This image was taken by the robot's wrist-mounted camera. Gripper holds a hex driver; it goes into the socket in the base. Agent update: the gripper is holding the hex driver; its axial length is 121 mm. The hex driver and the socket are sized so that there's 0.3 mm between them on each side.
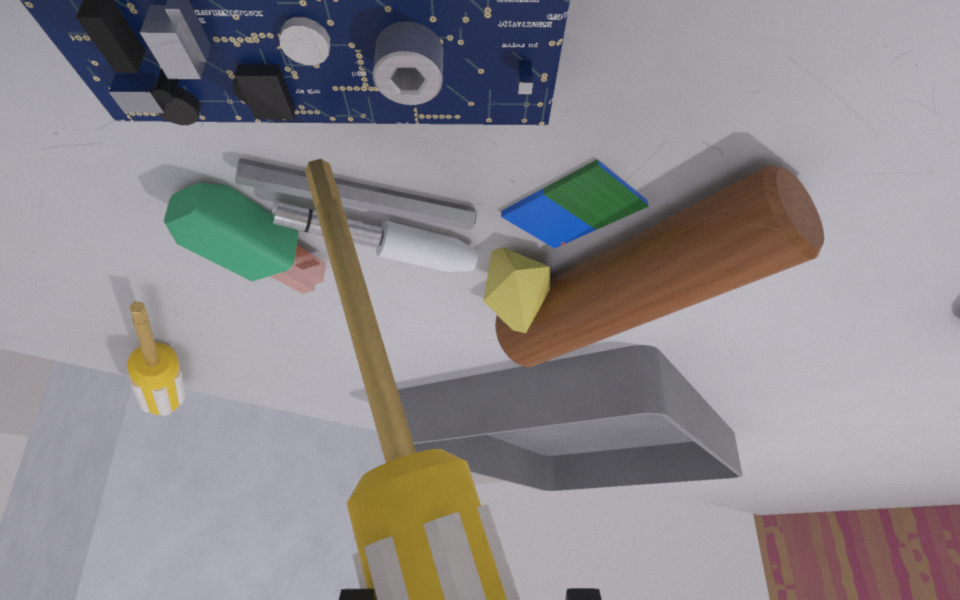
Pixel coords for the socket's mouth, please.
(407, 81)

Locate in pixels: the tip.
(317, 165)

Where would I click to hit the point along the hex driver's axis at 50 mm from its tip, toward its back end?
(386, 405)

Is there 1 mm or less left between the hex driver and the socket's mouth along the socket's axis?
yes

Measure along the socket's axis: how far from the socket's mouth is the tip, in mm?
1 mm

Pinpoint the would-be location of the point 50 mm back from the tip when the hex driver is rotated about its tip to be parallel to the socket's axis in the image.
(279, 420)

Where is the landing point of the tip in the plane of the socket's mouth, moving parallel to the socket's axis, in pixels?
(317, 162)

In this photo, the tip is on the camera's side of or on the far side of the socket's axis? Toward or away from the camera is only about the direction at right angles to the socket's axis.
far side

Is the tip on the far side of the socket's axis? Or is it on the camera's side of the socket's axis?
far side

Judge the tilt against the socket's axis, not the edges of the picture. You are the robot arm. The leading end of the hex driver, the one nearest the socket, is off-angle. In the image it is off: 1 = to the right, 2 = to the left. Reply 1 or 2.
2

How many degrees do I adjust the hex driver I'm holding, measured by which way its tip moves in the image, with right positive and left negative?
19.0°

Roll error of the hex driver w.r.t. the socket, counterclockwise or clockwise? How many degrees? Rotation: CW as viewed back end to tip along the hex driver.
0.0 degrees
